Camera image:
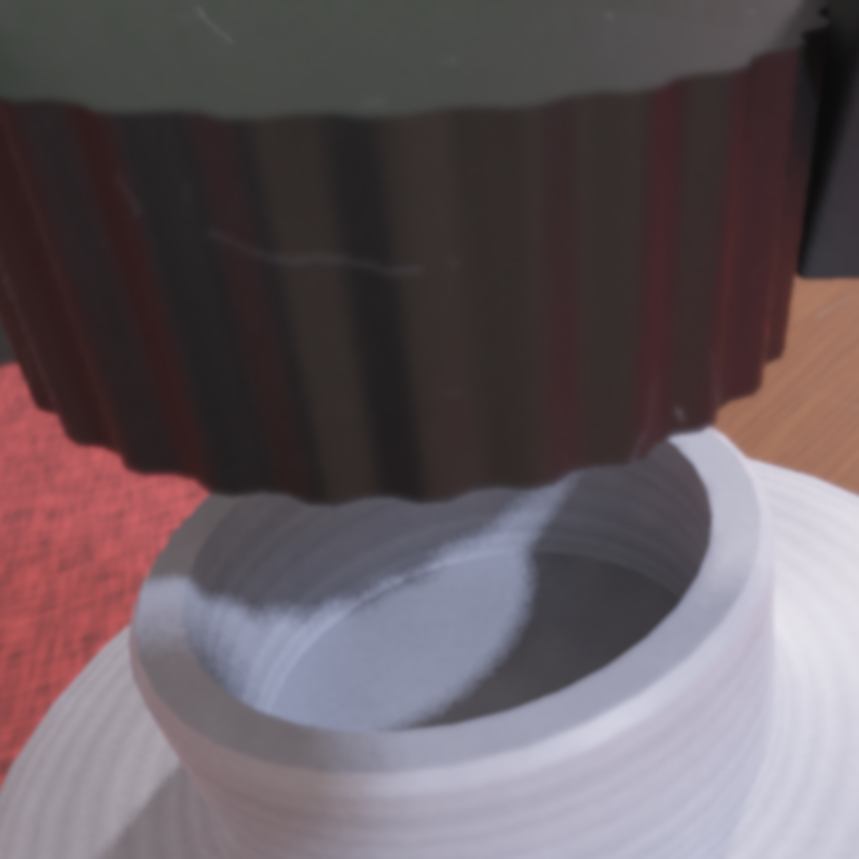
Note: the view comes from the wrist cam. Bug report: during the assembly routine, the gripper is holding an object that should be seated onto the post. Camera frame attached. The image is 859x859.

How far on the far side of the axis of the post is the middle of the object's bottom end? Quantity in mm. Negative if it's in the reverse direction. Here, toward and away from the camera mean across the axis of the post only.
12.3

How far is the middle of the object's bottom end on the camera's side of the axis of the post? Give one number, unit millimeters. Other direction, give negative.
-12.3

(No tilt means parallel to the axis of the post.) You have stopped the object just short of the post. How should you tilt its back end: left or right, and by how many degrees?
Left, 8°

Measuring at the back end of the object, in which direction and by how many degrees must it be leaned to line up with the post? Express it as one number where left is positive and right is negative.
+8°
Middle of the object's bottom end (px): [417, 307]
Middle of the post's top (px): [445, 537]
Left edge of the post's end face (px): [136, 615]
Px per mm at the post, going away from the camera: 7.8
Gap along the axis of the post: 11.6 mm
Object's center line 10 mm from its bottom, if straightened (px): [379, 161]
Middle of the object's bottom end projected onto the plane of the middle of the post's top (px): [453, 446]
